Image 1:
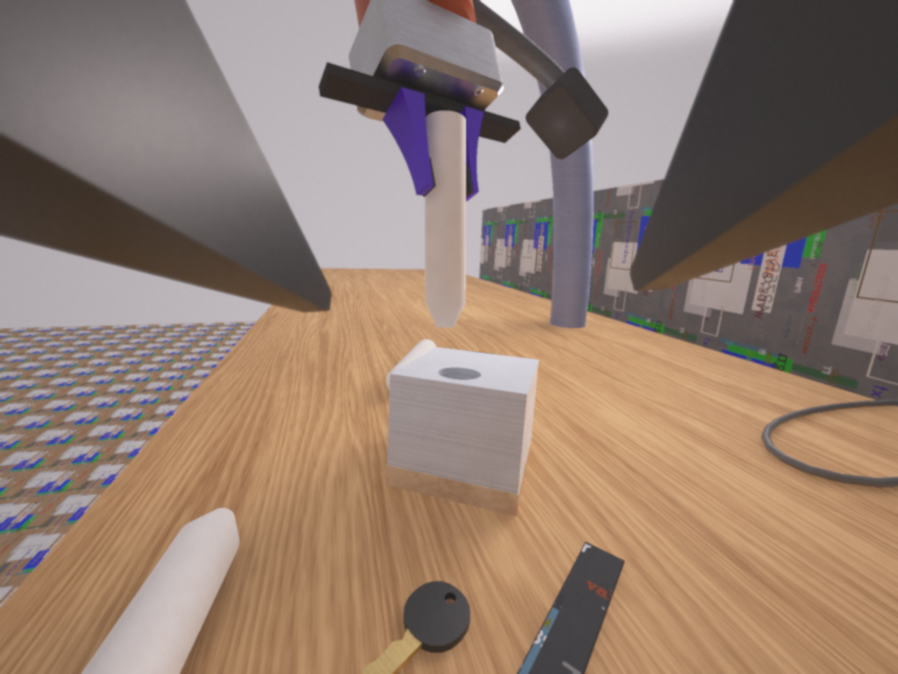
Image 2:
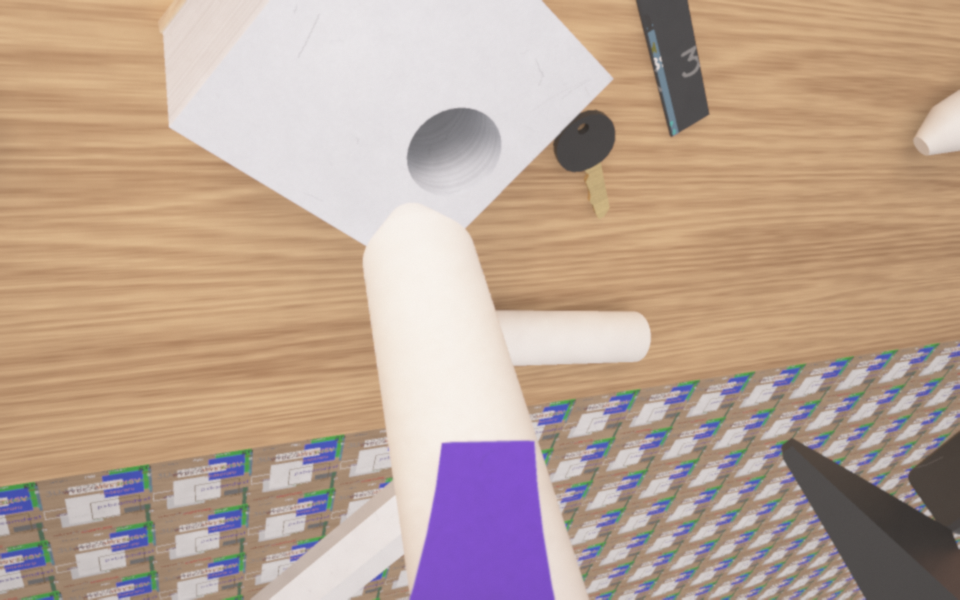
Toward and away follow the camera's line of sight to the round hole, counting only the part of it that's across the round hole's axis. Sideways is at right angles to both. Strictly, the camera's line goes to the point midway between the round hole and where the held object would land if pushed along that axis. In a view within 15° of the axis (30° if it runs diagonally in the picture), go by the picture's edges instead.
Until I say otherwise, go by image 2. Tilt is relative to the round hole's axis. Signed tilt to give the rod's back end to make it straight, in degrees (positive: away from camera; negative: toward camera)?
+3°
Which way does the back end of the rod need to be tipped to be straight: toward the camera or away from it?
The back end needs to be tipped away from the camera.
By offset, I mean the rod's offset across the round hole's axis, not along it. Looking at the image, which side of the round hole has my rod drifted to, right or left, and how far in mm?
Left, 15 mm
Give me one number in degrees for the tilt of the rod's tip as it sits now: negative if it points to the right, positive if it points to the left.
-6°
